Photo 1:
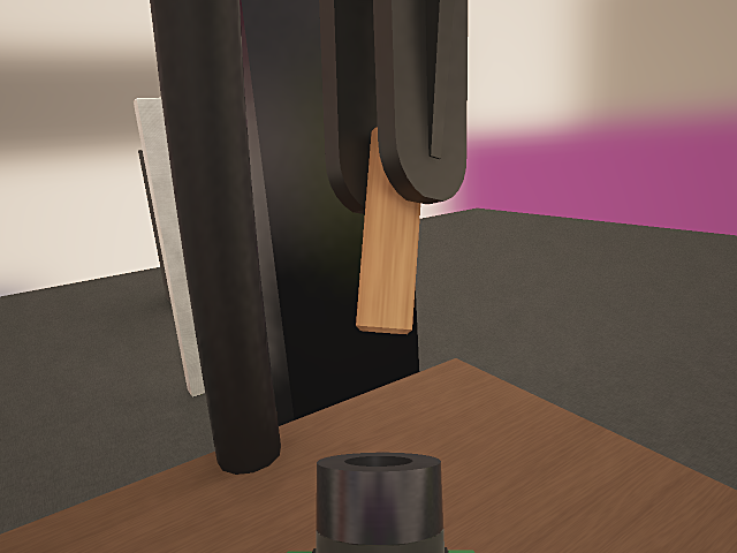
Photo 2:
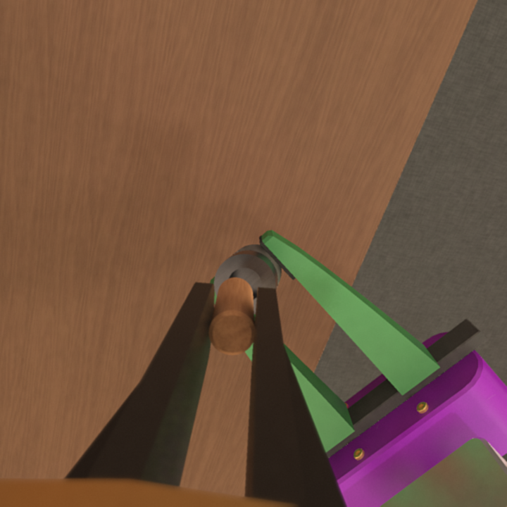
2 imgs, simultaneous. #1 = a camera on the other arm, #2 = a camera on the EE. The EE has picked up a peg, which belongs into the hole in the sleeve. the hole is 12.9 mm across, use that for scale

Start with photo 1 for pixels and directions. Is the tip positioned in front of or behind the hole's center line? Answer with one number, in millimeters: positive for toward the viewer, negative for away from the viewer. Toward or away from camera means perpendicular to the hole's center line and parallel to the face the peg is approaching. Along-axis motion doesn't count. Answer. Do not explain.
-1.0
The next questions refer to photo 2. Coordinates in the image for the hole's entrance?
[244, 284]
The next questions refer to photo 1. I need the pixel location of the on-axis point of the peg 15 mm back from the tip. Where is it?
[389, 258]
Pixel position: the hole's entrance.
[378, 460]
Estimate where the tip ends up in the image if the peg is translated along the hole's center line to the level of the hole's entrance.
[386, 459]
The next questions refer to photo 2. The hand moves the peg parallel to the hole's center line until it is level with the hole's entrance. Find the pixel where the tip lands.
[245, 280]
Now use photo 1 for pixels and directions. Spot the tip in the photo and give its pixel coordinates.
[383, 332]
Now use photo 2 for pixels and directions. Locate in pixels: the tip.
[235, 294]
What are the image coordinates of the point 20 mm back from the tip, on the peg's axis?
[234, 310]
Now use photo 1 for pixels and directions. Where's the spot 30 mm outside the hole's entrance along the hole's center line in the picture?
[376, 303]
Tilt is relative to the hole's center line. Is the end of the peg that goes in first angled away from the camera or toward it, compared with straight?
away
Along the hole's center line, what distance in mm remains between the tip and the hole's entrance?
24.2 mm
